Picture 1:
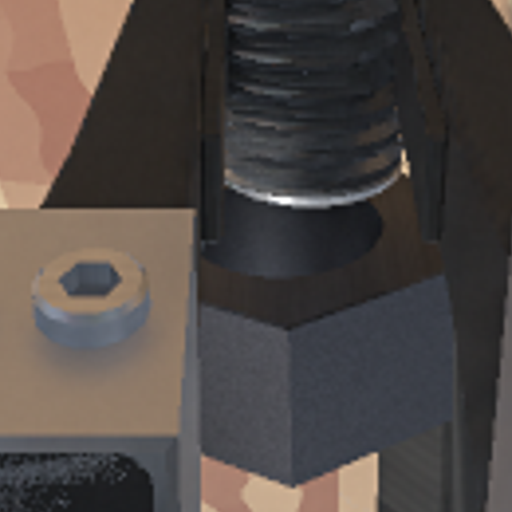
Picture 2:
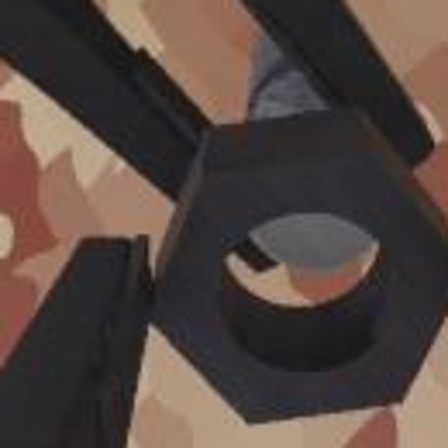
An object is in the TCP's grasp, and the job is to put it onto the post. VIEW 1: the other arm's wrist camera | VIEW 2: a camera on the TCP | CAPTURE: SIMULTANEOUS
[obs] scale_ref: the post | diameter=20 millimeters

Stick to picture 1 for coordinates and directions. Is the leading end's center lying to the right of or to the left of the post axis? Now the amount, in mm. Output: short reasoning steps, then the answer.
Leading end at [283, 224], post at [306, 165]
Gap along the axis ≈ 6.3 mm
Pushed straight on, it lands at [284, 167]
Its miss has a component of 22.9 px left
Scale that way ≈ 9.93 px/mm
Offset = 22.9 / 9.93 = 2.3 mm
Answer: left, 2.3 mm
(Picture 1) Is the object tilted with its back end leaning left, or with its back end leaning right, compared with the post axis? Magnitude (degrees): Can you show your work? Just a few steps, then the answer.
Leading end at [283, 224]
10 mm back along its center line: [286, 310]
If it were straight, that would be at [283, 311]
The difference has a component of 3.1 px right
At about 9.62 px/mm, that's 3.1 / 9.62 = 0.3 mm
Its back end leans asin(0.3 / 10) = 2° that way, so its leading end points left
Answer: right, 2°
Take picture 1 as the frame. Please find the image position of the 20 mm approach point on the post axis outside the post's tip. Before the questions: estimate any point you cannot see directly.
[304, 339]
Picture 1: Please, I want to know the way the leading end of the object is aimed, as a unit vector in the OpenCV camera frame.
[-0.03, -0.96, -0.29]
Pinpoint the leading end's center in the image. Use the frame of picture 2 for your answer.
[300, 234]
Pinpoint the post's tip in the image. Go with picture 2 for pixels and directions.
[316, 208]
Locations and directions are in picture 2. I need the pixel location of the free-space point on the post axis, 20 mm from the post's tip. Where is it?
[319, 274]
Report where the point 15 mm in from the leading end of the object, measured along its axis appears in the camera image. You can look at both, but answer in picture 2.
[306, 287]
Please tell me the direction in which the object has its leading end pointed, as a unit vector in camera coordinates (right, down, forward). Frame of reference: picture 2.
[-0.04, -0.40, 0.92]
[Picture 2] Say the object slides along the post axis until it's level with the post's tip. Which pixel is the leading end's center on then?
[300, 215]
